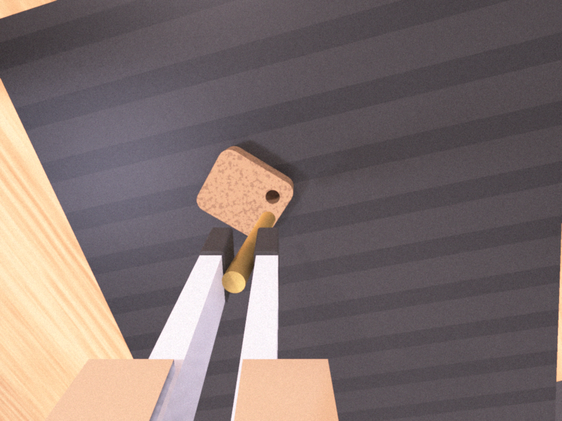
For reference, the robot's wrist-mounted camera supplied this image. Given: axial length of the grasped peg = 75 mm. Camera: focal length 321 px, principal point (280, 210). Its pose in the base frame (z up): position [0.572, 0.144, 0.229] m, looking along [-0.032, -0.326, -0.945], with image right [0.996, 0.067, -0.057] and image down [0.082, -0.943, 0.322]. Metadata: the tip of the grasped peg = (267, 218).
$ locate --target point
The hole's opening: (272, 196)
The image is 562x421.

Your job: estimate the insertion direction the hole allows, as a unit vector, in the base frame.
[0.00, 0.00, -1.00]

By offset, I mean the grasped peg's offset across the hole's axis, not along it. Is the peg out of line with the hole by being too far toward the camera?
No

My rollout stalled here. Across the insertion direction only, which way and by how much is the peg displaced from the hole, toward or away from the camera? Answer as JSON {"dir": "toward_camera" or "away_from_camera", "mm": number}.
{"dir": "away_from_camera", "mm": 3.0}

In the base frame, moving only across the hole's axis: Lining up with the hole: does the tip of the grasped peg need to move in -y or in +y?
+y

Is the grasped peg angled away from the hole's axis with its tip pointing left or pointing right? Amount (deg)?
Right, 4.6°

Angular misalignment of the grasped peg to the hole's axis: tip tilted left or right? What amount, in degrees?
Right, 4.6°

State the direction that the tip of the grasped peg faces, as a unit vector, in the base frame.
[0.08, -0.03, -1.00]

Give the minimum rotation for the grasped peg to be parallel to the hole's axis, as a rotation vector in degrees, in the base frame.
[2, 4, 0]
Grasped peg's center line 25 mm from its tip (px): (259, 233)
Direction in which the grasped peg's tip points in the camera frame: [0.13, -0.29, 0.95]
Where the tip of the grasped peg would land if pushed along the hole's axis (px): (272, 201)
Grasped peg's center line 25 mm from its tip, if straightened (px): (263, 235)
